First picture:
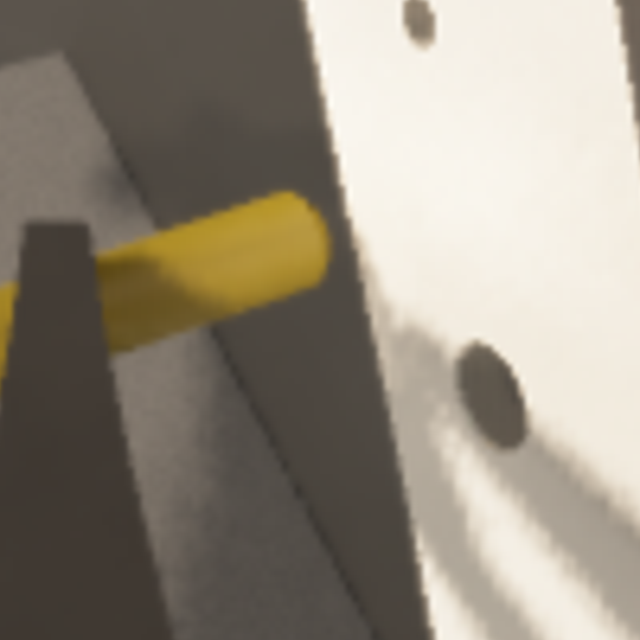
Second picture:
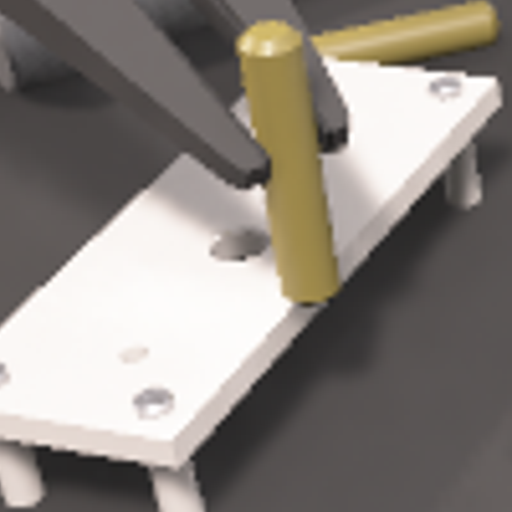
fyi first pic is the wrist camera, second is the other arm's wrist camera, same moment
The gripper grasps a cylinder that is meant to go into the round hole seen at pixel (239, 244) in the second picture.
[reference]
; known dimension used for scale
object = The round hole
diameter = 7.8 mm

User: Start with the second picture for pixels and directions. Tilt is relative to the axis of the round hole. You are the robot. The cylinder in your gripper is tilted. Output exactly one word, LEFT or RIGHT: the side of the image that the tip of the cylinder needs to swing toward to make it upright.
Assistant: RIGHT
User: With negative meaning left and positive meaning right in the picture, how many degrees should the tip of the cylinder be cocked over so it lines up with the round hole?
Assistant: 2°
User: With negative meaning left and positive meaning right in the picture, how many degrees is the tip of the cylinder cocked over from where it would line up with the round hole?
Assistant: -2°
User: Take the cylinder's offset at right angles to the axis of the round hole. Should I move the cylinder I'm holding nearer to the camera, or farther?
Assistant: I should move it farther.
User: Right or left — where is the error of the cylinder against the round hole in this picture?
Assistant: Right
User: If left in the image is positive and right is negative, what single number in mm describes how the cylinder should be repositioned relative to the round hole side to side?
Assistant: +8 mm
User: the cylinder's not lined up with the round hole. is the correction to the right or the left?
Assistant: to the left
